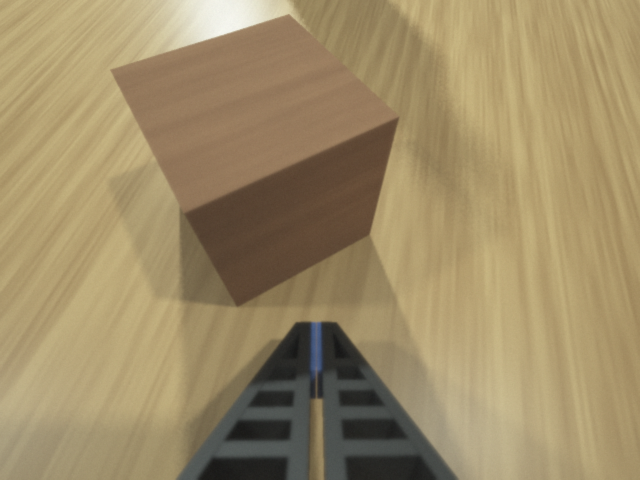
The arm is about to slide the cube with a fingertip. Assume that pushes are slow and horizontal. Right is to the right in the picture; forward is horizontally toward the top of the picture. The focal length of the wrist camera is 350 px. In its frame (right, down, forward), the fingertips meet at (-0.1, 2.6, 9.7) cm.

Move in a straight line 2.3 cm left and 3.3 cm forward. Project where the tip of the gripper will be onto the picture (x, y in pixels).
(245, 232)

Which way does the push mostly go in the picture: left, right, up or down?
up

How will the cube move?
It slides, and turns clockwise by about 20° (seen from above).
